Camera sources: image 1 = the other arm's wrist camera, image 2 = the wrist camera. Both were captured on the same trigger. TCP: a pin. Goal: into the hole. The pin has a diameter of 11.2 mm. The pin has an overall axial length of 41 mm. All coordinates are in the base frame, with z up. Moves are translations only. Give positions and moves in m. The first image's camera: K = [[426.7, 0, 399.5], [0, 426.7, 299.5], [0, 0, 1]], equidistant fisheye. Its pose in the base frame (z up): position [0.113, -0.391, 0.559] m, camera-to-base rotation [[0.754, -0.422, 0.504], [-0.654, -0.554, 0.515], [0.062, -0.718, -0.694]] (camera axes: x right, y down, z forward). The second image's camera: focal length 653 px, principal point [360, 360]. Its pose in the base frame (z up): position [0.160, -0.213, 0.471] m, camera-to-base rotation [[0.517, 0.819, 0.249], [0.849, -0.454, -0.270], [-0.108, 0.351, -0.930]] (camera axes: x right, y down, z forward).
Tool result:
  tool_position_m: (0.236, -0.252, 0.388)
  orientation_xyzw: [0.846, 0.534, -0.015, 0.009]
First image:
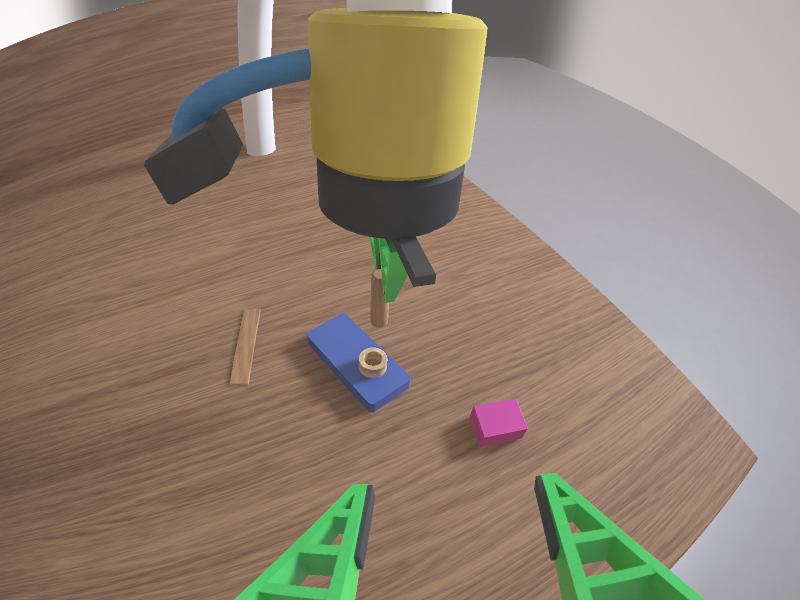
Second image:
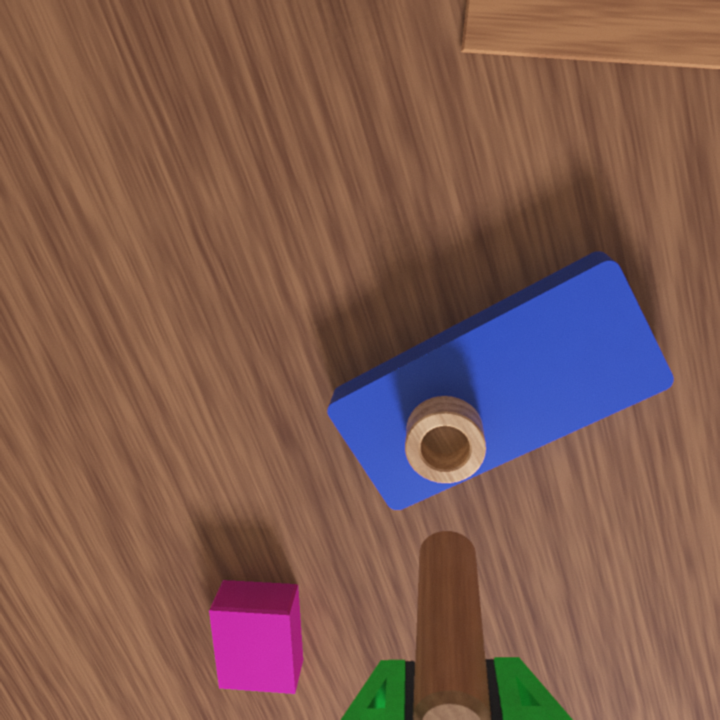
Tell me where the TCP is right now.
(0.236, -0.252, 0.388)
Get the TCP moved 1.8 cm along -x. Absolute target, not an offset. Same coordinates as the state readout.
(0.218, -0.252, 0.388)
